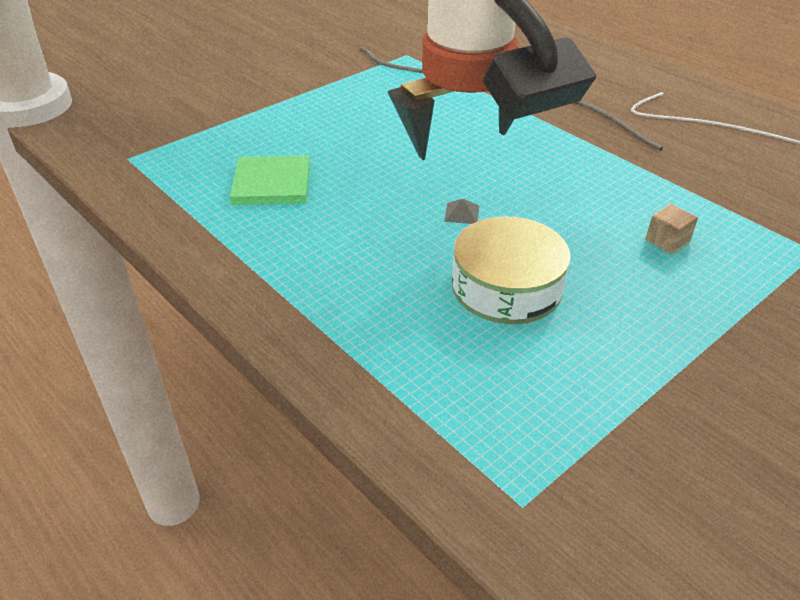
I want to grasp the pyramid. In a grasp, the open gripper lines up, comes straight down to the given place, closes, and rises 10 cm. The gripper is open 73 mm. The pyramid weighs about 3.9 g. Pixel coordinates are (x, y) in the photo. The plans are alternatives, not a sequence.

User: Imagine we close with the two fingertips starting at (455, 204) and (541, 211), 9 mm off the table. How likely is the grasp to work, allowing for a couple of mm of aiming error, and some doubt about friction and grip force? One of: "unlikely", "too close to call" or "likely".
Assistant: unlikely

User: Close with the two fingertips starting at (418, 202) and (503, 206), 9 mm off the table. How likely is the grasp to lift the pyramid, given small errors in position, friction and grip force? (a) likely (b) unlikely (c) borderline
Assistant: b
